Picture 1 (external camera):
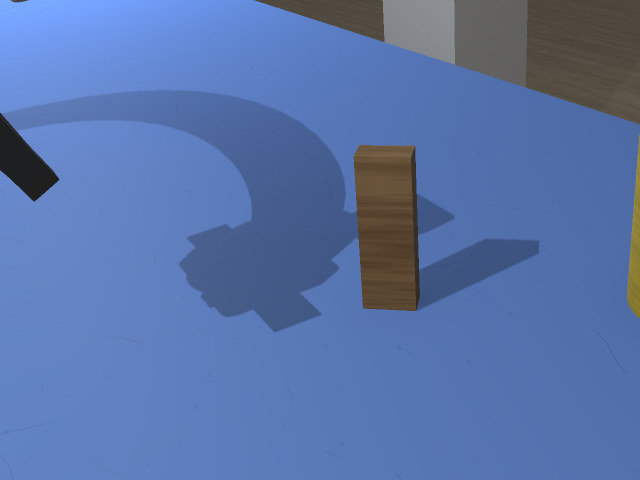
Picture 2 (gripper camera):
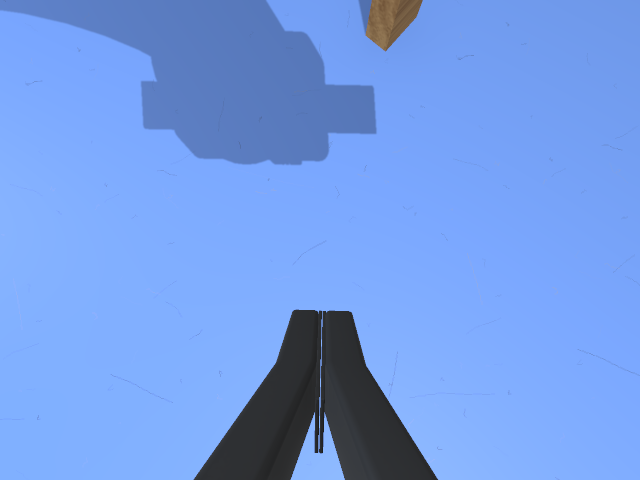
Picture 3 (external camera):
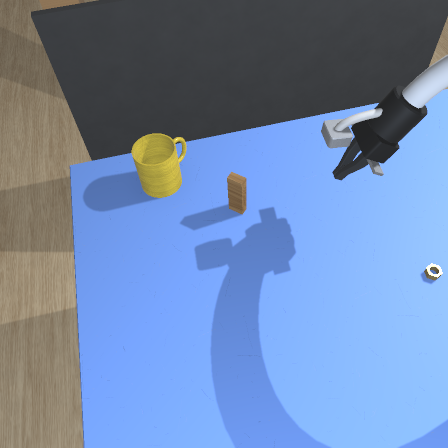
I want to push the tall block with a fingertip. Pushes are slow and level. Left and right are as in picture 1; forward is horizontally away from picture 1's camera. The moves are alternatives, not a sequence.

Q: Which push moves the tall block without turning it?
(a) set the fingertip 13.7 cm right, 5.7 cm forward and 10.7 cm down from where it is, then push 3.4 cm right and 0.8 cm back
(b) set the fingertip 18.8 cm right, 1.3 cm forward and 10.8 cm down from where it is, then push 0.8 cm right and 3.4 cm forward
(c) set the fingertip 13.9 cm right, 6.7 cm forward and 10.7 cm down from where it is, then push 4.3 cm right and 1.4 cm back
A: (a)
